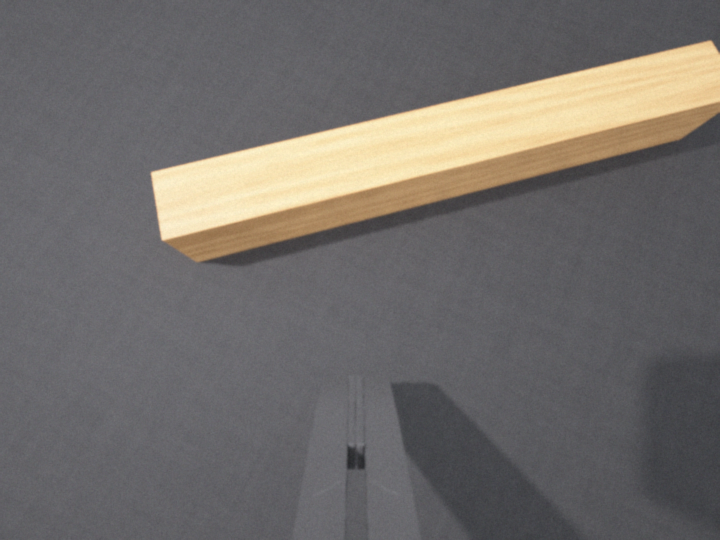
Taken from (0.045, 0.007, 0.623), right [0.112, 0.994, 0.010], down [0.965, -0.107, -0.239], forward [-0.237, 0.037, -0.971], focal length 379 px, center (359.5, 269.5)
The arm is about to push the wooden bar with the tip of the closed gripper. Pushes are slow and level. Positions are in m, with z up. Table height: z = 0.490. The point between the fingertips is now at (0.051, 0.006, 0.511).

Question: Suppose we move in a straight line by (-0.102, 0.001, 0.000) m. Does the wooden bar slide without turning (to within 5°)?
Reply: No.

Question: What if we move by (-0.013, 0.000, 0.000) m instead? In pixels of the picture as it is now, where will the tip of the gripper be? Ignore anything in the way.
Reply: (351, 340)

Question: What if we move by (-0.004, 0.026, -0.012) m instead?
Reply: (433, 360)

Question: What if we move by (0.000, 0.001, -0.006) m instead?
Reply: (358, 384)

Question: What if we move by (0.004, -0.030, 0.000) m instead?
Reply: (251, 411)

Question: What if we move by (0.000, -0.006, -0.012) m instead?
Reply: (336, 386)
